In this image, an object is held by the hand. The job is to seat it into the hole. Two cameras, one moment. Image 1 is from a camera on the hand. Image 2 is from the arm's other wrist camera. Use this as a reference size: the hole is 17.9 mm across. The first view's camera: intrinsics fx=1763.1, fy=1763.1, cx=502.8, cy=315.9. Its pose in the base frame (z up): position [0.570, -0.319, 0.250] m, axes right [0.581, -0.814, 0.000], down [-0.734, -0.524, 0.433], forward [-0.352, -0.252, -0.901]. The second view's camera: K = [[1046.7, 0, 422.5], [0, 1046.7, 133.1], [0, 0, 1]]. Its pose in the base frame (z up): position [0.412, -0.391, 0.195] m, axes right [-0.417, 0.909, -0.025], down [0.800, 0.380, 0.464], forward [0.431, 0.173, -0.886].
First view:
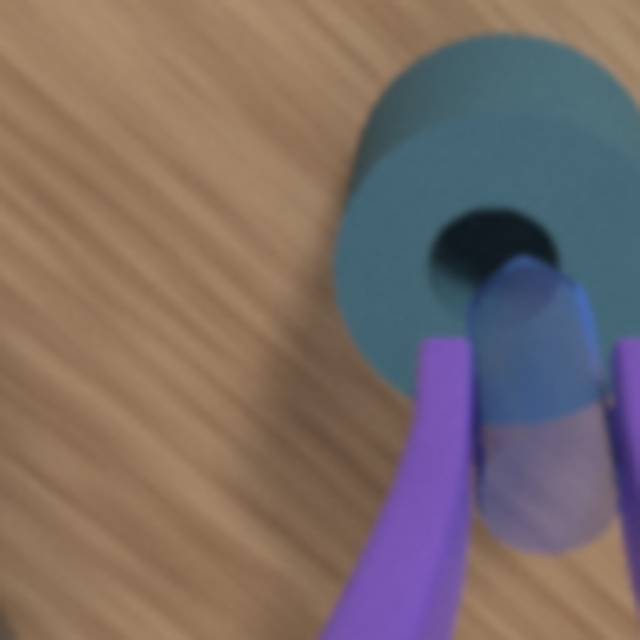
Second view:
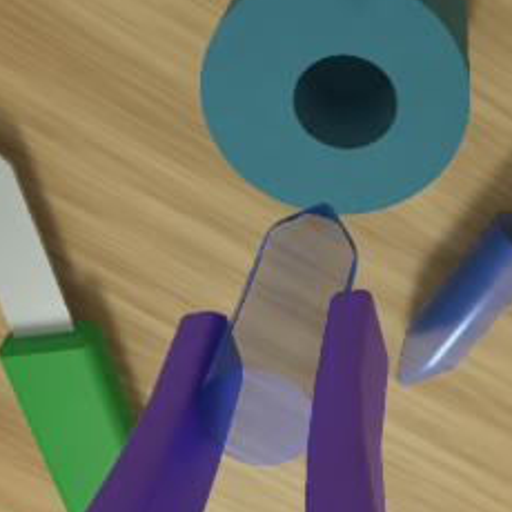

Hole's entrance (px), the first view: (494, 269)
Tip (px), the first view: (522, 270)
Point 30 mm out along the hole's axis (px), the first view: (492, 372)
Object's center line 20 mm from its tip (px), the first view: (532, 351)
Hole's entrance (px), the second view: (345, 103)
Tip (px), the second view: (323, 212)
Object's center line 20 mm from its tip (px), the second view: (300, 283)
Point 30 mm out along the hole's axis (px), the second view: (326, 193)
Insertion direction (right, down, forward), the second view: [0.03, -0.46, 0.89]
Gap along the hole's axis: 20.2 mm
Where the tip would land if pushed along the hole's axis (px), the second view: (336, 151)
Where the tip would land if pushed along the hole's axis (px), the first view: (521, 207)

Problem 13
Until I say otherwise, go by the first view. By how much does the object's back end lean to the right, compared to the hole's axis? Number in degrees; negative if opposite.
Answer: +3

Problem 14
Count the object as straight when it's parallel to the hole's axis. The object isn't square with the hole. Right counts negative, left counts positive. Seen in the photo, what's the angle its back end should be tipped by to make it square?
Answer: 3°

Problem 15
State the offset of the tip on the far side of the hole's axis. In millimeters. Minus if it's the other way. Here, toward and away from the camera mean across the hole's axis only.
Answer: -8.9

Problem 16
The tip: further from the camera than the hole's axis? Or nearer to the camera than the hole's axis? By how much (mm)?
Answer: 8.9 mm nearer

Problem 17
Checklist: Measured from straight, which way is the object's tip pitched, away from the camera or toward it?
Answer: The tip is pitched 3° toward the camera.

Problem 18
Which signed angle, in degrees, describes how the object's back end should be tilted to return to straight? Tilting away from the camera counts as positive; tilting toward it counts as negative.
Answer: -3°

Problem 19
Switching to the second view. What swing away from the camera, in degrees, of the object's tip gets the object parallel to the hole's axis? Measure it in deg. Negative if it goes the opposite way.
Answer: -1

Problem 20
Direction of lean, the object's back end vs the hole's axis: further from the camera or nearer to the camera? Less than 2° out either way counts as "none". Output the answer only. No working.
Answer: none
